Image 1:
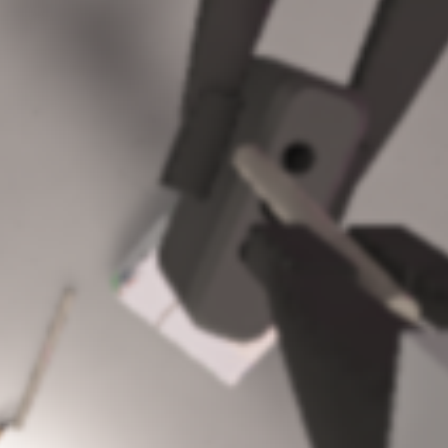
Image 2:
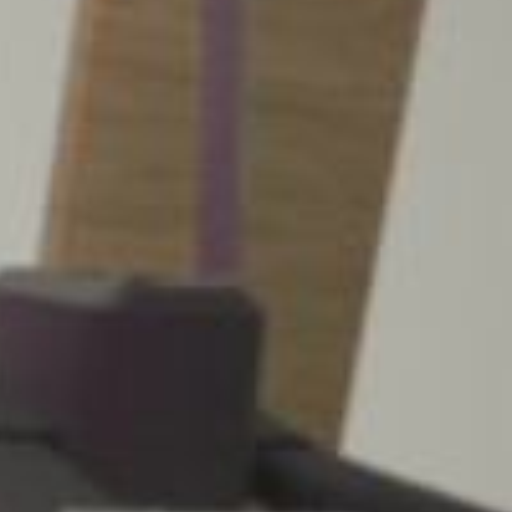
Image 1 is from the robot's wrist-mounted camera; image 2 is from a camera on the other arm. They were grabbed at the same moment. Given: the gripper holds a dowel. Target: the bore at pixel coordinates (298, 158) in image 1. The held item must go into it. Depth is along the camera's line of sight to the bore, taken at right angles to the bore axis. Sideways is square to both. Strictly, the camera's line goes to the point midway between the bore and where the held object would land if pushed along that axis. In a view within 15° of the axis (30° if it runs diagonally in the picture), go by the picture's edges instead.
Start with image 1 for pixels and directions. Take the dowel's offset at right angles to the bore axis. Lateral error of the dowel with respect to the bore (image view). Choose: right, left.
Left
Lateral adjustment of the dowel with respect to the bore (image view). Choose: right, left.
Right
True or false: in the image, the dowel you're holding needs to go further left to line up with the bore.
False
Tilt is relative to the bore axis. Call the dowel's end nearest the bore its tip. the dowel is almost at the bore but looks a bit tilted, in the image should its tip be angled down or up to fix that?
its tip should be angled down.
